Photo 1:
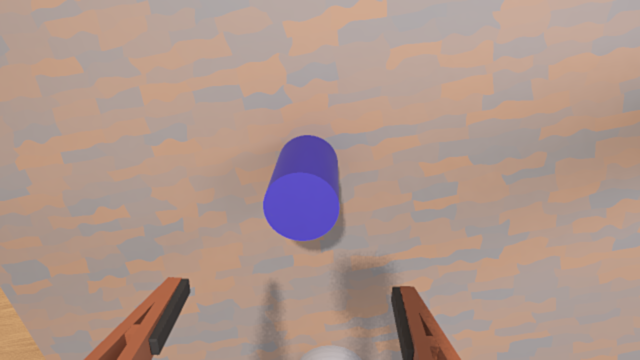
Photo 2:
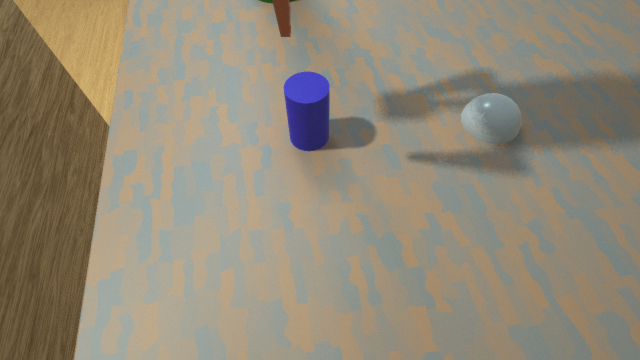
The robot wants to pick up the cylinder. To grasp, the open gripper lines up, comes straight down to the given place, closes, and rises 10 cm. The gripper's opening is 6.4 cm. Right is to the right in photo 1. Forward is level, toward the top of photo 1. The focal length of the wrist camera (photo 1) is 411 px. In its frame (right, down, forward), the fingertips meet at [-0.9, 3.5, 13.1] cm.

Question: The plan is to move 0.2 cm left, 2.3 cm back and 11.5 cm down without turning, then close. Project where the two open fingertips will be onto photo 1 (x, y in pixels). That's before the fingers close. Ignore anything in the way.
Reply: [252, 196] and [359, 200]

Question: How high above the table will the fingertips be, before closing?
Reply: 1.6 cm

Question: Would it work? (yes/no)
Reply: no
